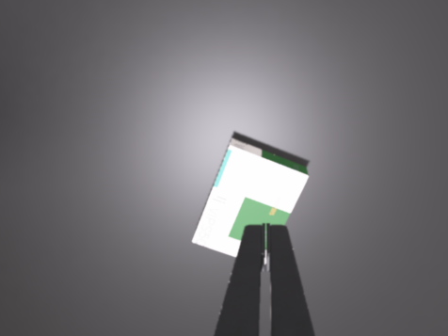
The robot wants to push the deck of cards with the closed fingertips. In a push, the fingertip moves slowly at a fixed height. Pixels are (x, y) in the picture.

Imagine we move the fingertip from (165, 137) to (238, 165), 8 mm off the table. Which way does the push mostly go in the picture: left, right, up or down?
right

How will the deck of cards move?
It slides, and turns clockwise by about 15° (seen from above).
